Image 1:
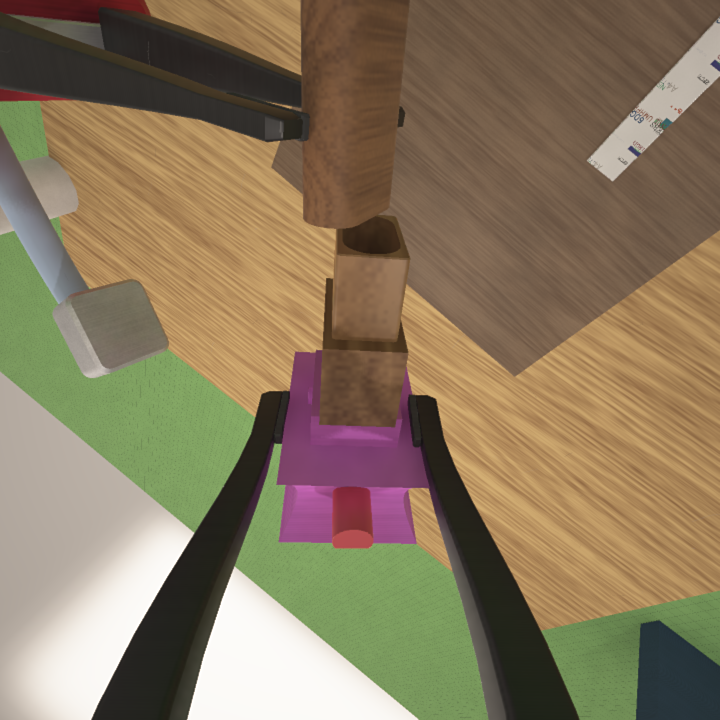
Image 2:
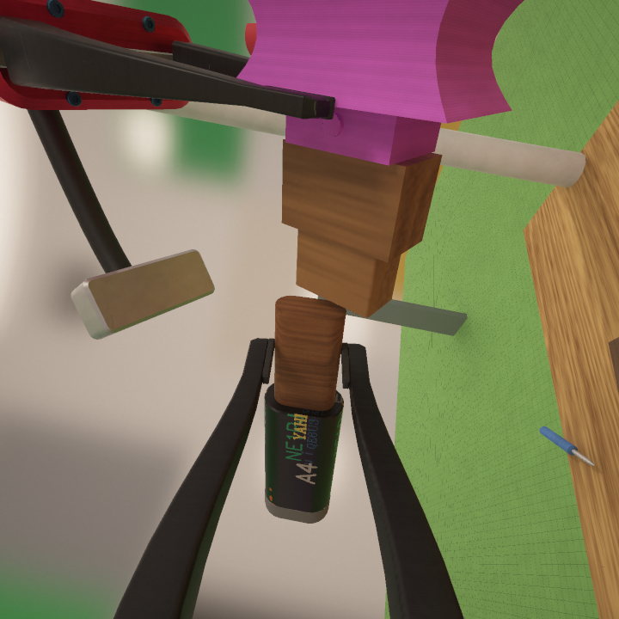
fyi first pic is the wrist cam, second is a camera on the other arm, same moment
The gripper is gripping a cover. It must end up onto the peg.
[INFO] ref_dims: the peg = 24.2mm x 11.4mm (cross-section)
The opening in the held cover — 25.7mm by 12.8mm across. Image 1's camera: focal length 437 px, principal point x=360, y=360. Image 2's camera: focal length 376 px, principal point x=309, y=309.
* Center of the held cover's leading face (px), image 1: x=370, y=232
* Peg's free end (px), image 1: x=348, y=211
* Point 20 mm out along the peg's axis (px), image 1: x=344, y=298
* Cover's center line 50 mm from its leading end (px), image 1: x=353, y=396
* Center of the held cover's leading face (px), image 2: x=342, y=291
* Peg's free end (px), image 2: x=310, y=306
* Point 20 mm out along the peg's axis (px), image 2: x=314, y=251
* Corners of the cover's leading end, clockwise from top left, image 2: x=294, y=284, x=323, y=269, x=393, y=299, x=366, y=319
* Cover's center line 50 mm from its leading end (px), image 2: x=363, y=121
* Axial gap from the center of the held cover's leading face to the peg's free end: 7.1 mm
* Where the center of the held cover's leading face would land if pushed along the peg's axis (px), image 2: x=340, y=310
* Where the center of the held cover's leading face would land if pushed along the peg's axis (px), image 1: x=372, y=201
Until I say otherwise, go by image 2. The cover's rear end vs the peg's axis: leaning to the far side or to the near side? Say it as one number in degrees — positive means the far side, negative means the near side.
-1
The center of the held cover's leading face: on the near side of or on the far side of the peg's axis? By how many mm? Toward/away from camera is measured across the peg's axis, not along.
Near side, 0.4 mm
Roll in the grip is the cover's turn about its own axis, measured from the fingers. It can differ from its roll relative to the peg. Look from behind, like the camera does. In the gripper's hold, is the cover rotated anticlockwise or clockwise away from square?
It's rotated clockwise by 2 degrees.
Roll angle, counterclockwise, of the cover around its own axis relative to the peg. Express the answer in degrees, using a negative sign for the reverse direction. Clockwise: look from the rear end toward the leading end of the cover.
-31
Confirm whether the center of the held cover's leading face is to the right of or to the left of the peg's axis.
Right
